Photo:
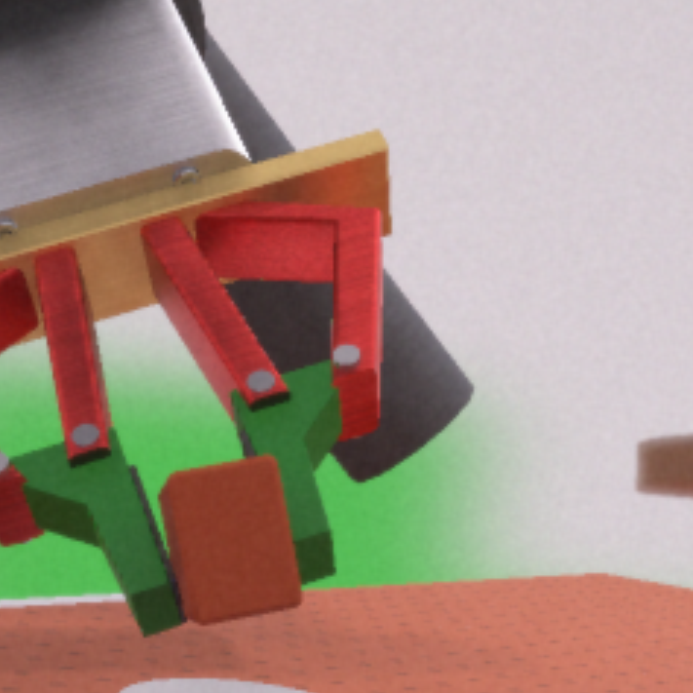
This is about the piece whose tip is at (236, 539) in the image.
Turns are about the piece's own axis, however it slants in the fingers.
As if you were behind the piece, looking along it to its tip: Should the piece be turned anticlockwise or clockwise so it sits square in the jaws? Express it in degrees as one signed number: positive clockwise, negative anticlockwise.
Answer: 7.2
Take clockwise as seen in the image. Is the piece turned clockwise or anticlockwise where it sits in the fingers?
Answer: clockwise
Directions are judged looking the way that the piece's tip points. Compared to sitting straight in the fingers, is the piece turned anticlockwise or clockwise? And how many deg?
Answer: anticlockwise, 7.2°
